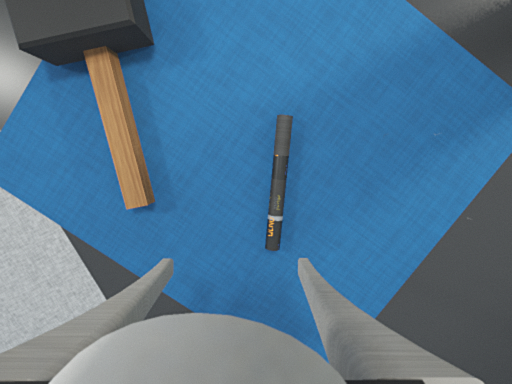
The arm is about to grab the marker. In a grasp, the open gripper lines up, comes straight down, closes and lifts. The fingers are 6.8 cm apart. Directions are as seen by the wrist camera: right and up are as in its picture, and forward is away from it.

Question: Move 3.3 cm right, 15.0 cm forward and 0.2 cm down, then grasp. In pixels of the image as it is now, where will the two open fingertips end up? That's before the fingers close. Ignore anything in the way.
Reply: (244, 231) and (307, 231)

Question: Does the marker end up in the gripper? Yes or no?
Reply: Yes
